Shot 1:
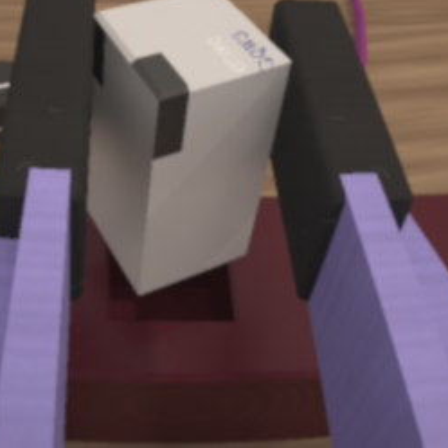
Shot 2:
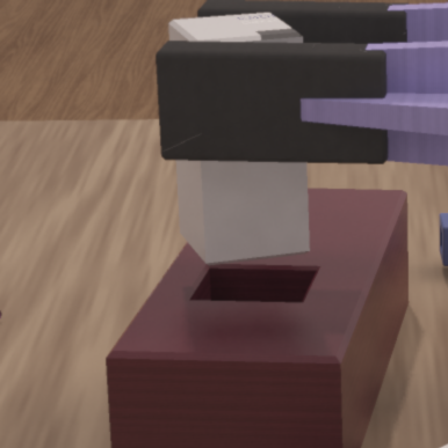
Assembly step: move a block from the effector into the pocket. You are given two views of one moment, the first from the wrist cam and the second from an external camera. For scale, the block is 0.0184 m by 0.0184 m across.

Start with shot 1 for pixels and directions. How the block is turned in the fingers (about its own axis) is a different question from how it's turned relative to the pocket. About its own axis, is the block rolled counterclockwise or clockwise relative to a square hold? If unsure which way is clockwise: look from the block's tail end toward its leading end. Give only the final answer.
Counterclockwise
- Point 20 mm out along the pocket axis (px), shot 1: [184, 186]
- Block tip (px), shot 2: [244, 245]
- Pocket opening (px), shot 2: [253, 282]
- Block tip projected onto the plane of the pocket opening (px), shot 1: [160, 262]
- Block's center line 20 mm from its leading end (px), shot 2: [239, 135]
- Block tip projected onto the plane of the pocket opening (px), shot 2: [245, 285]
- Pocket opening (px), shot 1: [169, 268]
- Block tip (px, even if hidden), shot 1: [164, 235]
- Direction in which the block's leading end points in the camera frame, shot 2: [-0.01, 0.94, 0.34]
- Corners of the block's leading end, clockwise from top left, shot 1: [92, 213], [186, 183], [239, 255], [140, 293]
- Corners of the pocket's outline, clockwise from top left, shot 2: [209, 264], [316, 267], [300, 301], [187, 298]

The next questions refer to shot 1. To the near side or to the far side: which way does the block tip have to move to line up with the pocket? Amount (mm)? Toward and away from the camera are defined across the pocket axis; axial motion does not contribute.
1 mm to the near side

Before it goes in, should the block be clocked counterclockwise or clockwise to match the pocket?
clockwise

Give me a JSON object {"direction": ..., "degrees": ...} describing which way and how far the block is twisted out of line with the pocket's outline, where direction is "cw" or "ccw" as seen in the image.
{"direction": "ccw", "degrees": 25.5}

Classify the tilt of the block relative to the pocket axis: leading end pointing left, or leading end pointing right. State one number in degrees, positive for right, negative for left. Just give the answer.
+0.9

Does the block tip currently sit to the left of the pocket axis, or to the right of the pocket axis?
Left

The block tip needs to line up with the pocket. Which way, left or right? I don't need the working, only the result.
Right
